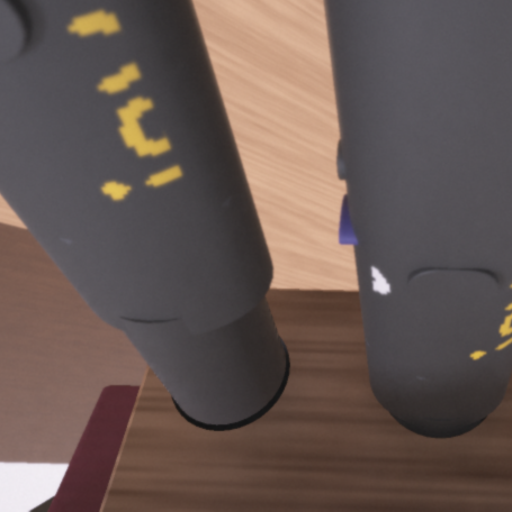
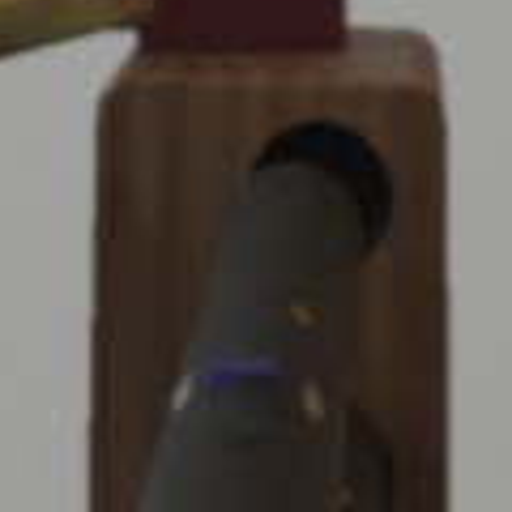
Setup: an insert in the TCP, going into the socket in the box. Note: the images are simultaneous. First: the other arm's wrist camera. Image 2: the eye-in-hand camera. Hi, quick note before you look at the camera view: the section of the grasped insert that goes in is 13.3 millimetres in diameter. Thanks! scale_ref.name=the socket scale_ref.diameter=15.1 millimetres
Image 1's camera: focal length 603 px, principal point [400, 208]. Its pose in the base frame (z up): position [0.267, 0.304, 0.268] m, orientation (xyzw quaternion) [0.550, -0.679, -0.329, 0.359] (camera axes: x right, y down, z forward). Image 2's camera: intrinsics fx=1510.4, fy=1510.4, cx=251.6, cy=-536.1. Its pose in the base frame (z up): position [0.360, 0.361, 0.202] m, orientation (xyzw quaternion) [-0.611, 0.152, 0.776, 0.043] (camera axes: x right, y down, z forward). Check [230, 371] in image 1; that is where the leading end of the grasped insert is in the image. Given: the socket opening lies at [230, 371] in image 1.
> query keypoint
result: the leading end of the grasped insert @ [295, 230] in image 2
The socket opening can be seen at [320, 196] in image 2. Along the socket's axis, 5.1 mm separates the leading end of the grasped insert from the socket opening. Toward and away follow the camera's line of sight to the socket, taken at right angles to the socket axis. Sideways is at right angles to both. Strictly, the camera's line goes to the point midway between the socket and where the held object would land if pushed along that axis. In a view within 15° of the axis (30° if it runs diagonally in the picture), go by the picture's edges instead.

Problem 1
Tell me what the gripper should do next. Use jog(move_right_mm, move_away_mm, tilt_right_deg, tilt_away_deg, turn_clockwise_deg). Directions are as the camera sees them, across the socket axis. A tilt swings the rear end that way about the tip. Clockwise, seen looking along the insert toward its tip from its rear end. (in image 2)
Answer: jog(1.9, -2.0, 0, 0, 0)
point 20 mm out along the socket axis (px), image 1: [186, 288]
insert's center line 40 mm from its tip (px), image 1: [96, 117]
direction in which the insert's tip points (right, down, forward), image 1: [0.01, 0.64, 0.77]
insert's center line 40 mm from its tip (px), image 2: [259, 426]
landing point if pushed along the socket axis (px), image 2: [298, 212]
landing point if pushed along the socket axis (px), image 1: [240, 388]
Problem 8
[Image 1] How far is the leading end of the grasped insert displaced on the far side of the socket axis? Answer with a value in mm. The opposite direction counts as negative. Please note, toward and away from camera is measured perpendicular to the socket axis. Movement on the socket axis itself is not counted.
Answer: -3
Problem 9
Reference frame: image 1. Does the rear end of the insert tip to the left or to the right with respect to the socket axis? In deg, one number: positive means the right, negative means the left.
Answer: 0
